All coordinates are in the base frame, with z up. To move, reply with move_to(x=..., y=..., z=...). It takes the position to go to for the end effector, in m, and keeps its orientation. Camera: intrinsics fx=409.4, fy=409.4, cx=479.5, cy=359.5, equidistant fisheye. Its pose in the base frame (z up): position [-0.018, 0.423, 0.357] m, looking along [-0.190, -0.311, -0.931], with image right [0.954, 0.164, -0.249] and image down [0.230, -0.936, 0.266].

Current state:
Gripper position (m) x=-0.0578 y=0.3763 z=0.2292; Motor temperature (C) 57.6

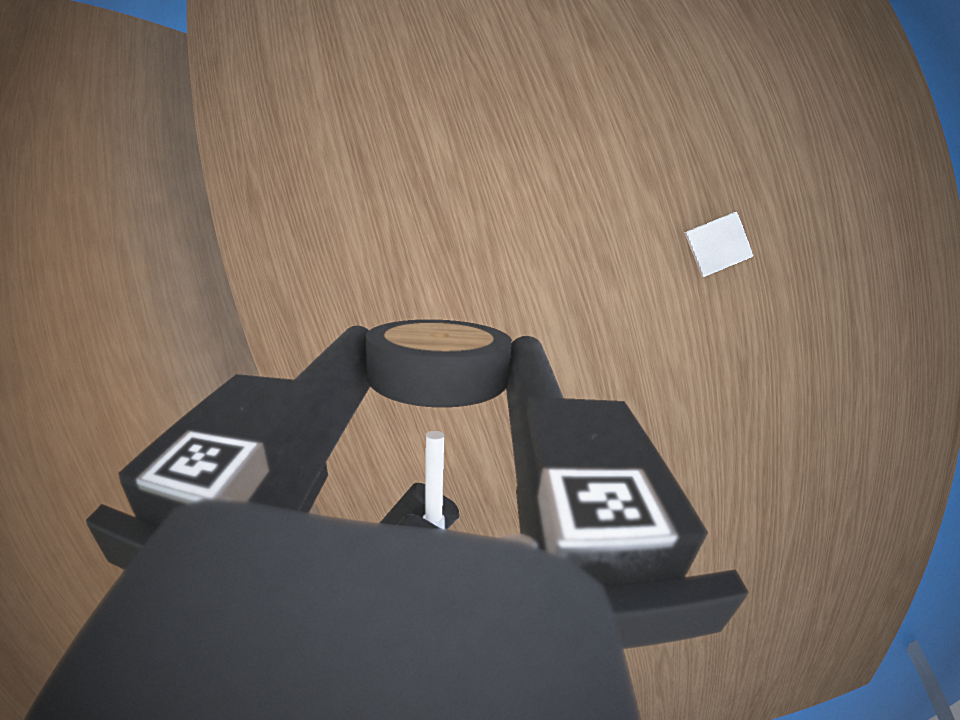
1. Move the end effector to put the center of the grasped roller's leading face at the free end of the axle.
move_to(x=-0.0551, y=0.3577, z=0.2321)
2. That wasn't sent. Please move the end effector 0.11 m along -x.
move_to(x=-0.1678, y=0.3763, z=0.2292)
